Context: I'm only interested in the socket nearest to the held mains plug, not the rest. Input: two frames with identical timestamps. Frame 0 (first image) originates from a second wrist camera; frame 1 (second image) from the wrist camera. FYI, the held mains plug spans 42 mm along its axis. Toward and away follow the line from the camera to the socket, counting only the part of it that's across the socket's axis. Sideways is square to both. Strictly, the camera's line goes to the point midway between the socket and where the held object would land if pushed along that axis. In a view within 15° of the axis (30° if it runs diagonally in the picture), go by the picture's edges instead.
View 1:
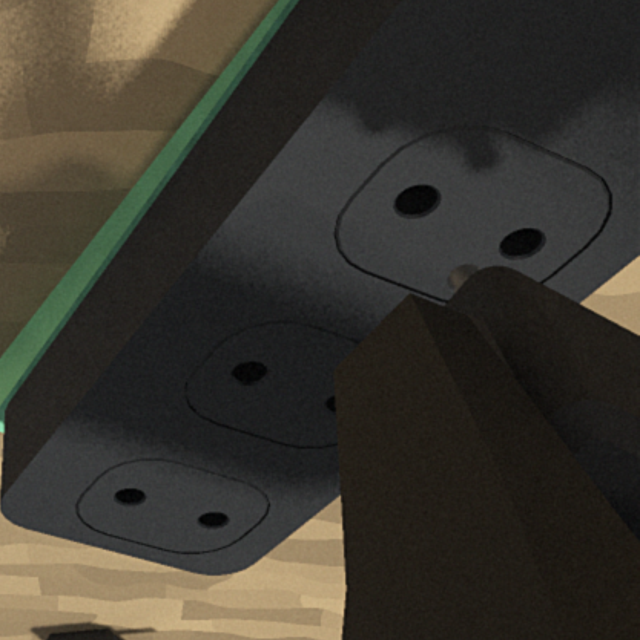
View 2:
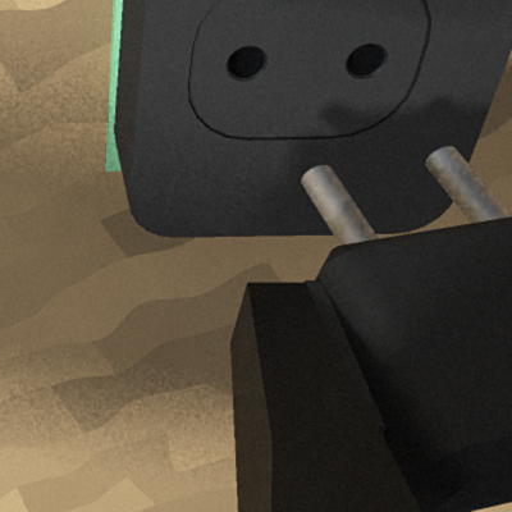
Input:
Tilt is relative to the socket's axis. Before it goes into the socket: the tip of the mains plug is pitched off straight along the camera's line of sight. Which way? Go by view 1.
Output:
Away from the lens

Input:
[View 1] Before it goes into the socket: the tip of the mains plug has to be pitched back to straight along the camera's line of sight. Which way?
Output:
Toward the lens

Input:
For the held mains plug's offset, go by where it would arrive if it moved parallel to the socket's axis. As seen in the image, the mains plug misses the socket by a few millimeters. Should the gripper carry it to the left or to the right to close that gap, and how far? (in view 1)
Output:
To the left, 2 mm

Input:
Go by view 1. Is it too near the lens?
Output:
Yes

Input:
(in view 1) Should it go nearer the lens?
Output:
No
